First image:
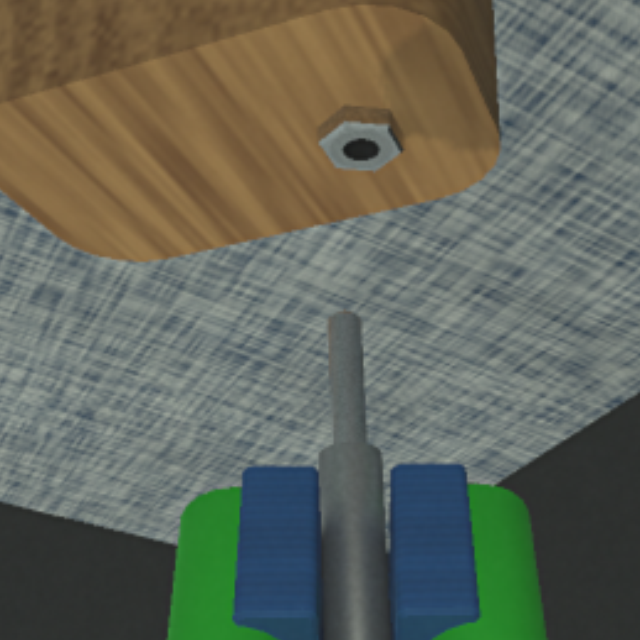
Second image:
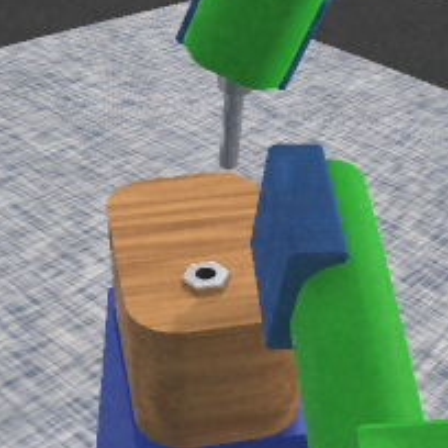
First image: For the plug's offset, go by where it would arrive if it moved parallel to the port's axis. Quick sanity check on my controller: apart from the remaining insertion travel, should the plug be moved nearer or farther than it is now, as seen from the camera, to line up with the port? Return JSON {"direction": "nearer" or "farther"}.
{"direction": "farther"}
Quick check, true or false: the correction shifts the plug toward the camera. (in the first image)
False
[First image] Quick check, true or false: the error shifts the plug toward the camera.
True
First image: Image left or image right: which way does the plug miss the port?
Image left
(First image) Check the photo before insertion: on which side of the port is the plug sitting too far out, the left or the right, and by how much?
The left, 2.4 mm
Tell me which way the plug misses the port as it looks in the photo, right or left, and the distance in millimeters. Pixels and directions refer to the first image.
Left, 2.4 millimeters
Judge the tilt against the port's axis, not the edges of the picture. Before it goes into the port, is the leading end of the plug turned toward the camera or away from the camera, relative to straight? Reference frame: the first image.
away
